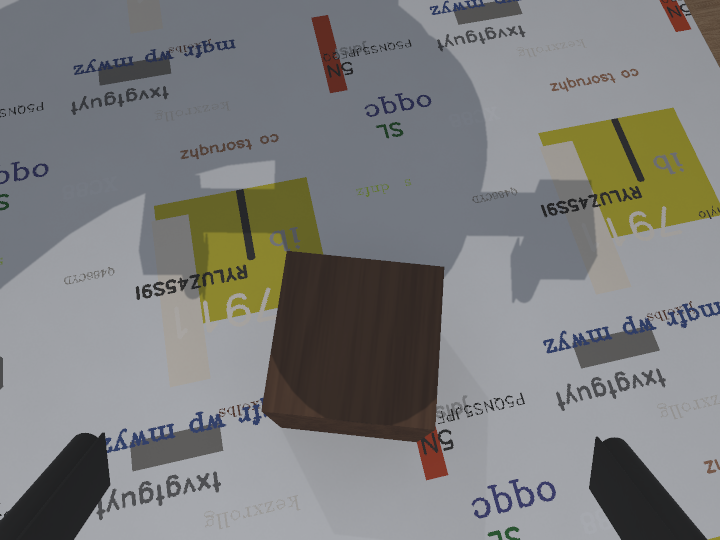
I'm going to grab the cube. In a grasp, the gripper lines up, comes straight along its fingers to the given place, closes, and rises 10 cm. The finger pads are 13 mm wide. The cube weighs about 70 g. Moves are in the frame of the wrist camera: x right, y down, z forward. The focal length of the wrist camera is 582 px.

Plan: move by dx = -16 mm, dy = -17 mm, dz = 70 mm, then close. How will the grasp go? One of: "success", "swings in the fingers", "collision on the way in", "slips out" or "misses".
success

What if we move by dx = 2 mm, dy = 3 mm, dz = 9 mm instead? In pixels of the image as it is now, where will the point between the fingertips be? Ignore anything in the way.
(360, 461)

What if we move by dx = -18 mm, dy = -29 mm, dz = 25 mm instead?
(285, 322)

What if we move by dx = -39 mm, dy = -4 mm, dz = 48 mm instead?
(225, 397)
